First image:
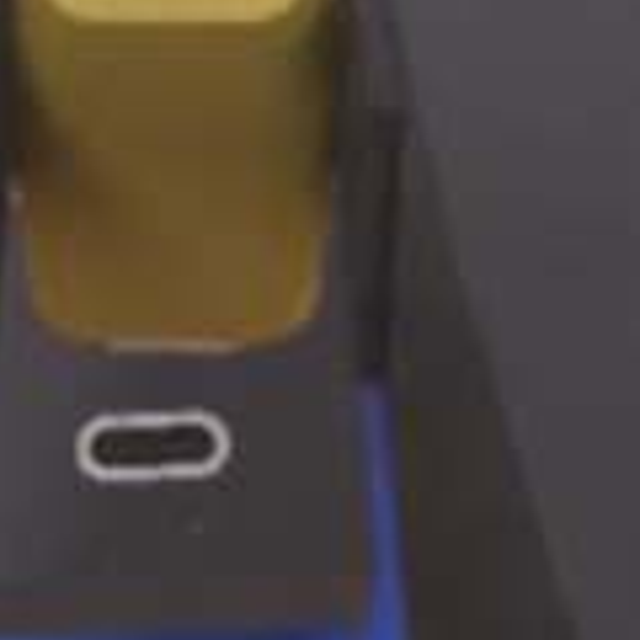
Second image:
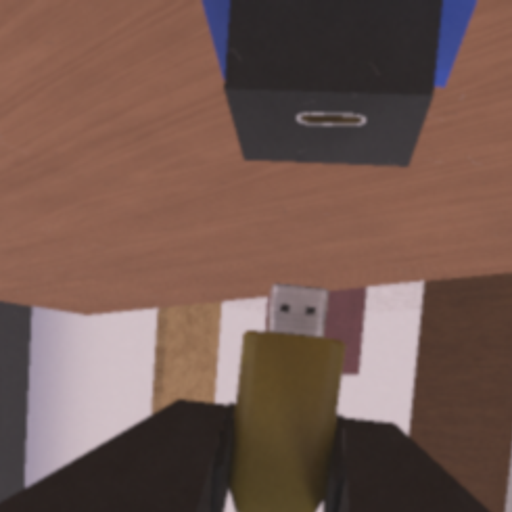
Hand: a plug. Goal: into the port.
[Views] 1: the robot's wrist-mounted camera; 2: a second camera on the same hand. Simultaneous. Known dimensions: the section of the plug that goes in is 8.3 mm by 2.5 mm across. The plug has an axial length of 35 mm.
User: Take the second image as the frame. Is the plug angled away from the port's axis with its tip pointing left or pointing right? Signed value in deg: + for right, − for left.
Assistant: 2
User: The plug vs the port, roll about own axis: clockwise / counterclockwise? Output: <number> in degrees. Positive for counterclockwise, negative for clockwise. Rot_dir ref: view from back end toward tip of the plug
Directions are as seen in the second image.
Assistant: -3
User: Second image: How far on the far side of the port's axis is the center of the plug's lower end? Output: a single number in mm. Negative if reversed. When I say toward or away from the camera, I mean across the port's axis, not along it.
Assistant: -1.3
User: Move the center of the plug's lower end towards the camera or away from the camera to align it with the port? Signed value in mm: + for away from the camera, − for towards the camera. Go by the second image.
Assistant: 1.3
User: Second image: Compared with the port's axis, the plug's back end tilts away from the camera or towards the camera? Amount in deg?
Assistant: 3° away
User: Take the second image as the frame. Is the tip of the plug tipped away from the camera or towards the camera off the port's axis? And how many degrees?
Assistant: 3° towards
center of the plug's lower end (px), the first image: (174, 331)
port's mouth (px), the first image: (152, 446)
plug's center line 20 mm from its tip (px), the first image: (173, 151)
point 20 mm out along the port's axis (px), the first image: (135, 334)
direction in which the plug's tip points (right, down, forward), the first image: [0.01, 0.61, 0.79]
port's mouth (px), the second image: (331, 119)
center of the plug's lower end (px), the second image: (300, 286)
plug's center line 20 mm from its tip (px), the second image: (284, 425)
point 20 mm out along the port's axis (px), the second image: (318, 263)
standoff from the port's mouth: 23.6 mm
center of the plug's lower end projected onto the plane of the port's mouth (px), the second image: (314, 114)
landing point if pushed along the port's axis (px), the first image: (188, 464)
